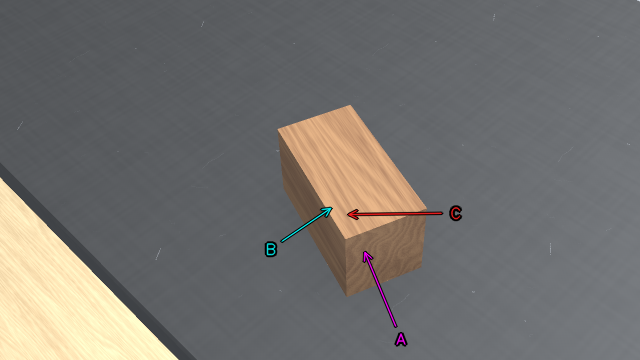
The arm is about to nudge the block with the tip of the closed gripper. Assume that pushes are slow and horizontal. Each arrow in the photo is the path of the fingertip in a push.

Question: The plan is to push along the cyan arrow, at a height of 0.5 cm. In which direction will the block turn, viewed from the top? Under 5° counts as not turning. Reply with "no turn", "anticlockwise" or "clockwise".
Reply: clockwise

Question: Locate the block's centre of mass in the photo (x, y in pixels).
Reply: (348, 197)
